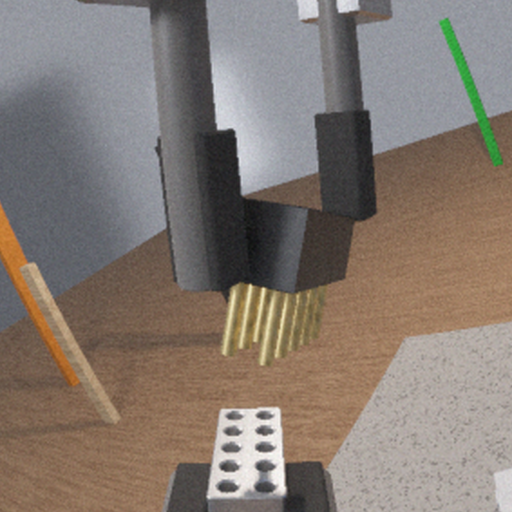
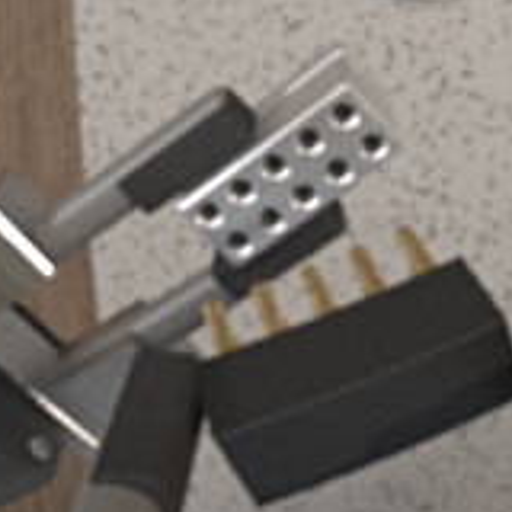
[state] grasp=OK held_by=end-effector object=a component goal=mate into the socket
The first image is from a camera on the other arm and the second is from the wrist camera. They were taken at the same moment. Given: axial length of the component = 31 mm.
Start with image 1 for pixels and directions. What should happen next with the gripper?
Swing the component's rear end 11° left and 8° to the near side, pivoting on its leading end. Turn it 22° counterclockwise, as seen from its rear end. Move the component 7 mm left. Then guide it straight in.
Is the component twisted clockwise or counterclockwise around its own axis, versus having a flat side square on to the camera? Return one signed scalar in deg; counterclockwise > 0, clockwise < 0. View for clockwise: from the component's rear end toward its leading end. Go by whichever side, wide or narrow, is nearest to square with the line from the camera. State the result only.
-18
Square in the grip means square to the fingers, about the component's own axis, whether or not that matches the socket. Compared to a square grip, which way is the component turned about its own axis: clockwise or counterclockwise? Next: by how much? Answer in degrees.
14° counterclockwise
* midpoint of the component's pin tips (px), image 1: (274, 345)
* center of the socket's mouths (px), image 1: (248, 447)
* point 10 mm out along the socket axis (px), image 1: (246, 412)
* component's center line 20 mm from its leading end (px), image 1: (290, 257)
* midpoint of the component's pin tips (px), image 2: (317, 289)
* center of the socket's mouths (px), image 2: (289, 181)
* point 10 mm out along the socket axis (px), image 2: (289, 207)
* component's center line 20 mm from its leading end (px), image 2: (354, 369)
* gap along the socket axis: 27 mm
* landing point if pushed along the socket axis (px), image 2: (313, 206)
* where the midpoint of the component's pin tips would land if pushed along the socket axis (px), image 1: (277, 447)
